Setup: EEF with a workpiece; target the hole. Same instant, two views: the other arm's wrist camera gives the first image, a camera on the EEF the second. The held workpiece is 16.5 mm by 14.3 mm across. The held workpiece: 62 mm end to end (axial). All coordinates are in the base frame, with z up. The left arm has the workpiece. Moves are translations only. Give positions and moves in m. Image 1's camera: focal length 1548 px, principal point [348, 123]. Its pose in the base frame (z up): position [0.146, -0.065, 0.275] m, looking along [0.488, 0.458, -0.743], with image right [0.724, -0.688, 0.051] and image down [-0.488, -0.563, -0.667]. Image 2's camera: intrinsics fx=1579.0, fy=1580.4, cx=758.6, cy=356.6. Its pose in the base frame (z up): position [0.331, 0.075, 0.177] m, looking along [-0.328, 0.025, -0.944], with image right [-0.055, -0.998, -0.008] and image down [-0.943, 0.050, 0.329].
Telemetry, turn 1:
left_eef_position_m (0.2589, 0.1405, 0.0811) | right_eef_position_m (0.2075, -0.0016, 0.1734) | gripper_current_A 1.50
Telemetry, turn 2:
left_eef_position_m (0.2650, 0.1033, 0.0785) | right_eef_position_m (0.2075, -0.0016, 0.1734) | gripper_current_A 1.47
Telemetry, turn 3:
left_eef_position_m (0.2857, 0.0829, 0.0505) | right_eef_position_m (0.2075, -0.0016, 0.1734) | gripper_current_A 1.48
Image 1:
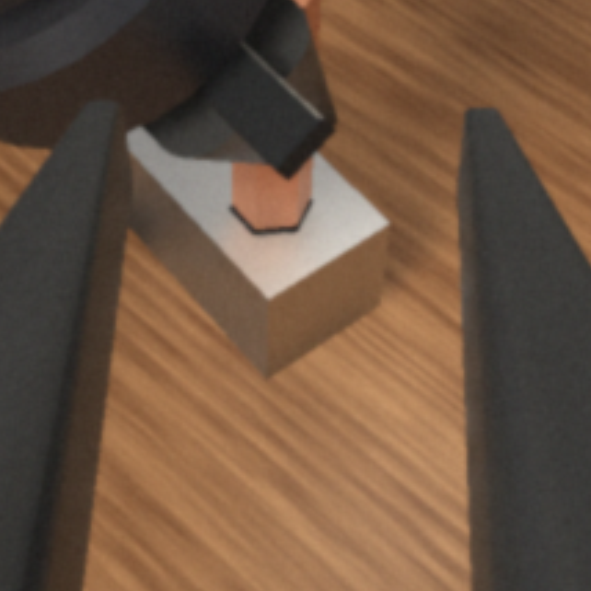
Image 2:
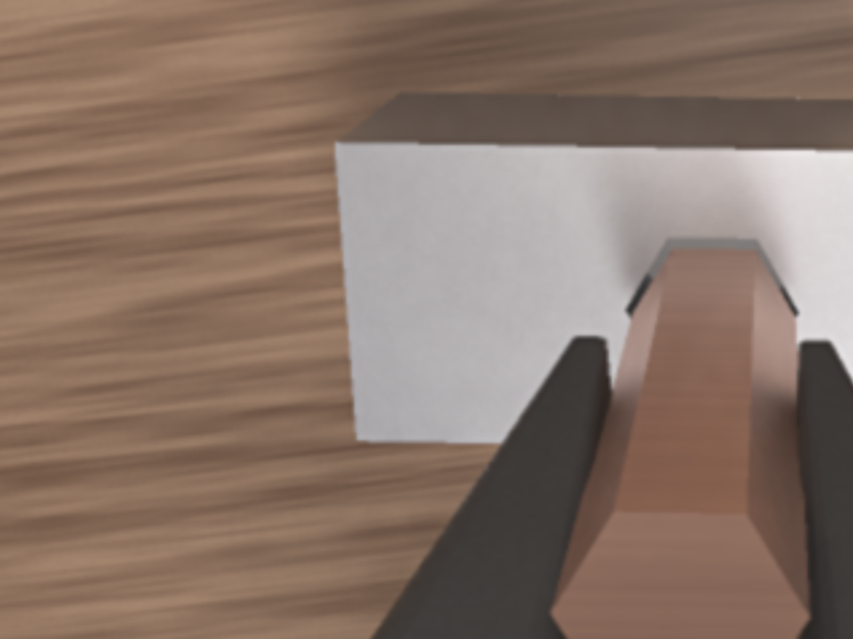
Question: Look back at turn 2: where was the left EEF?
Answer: (0.2650, 0.1033, 0.0785)
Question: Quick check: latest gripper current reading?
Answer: 1.48 A
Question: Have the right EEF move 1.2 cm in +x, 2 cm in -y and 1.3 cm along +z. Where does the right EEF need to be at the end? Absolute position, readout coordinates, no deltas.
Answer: (0.2195, -0.0216, 0.1864)
